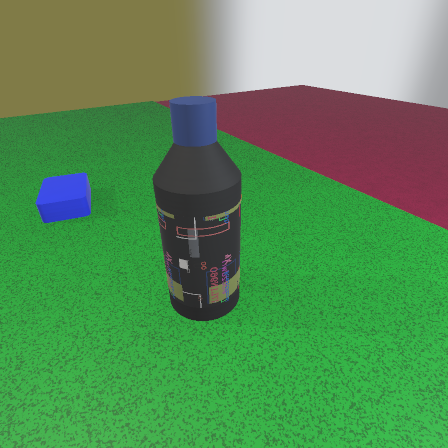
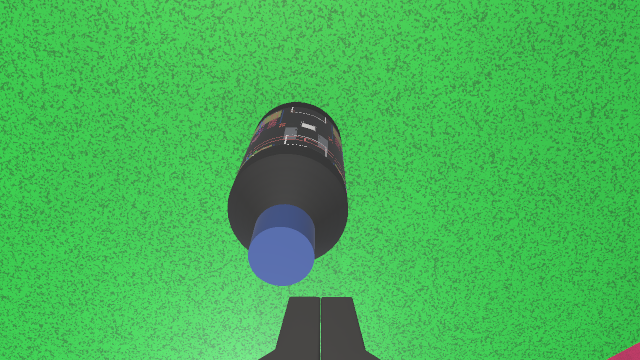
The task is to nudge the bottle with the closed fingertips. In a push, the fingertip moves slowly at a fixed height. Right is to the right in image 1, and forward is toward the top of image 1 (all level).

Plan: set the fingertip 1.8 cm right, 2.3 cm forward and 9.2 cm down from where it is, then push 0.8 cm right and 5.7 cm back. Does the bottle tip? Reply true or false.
true
